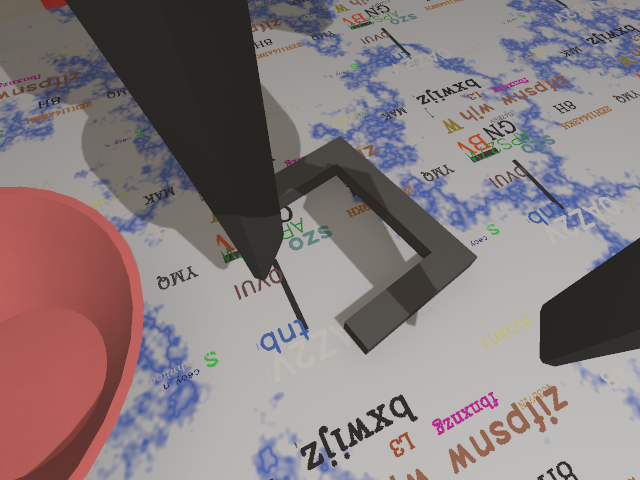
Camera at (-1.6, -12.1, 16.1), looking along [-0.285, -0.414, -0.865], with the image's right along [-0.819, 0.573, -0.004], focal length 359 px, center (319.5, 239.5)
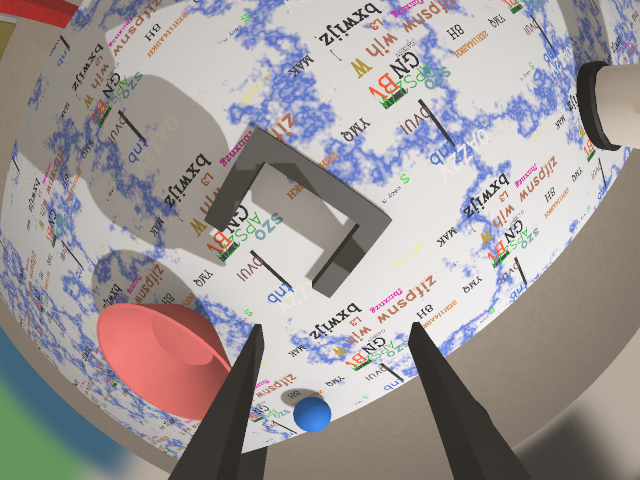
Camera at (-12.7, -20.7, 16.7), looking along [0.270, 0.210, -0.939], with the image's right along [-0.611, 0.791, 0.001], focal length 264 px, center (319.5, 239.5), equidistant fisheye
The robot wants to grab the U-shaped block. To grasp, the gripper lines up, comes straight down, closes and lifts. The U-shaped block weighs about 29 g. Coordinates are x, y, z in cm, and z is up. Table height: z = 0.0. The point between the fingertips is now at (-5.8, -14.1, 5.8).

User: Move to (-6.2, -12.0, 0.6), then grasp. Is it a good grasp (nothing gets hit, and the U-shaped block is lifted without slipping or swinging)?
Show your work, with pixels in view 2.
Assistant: Open fingertips: (303, 299) and (411, 296)
Their height above the table: 0.6 cm
Way in: clear.
The fingers overlap it by 0.4 cm from their tips.
They only catch its edge, so the first finger pushes it aside.
Answer: No
